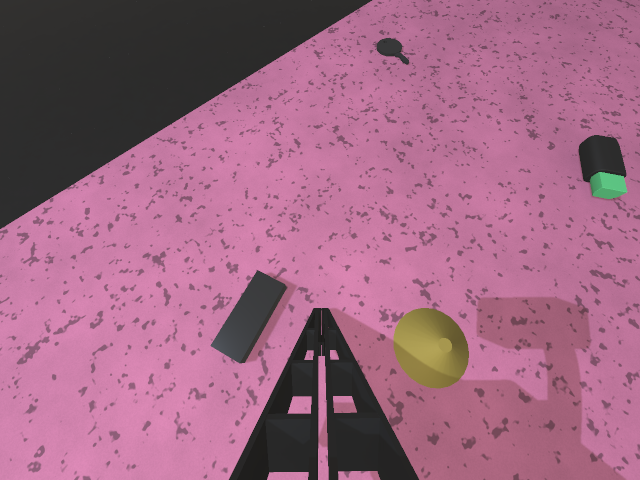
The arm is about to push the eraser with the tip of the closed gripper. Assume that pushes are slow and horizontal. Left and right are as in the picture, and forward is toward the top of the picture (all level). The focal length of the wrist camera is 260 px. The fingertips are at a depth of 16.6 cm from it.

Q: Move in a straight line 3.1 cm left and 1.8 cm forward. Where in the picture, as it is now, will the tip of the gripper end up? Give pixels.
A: [274, 285]

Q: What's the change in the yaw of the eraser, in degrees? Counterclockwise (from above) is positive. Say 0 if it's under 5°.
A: 19
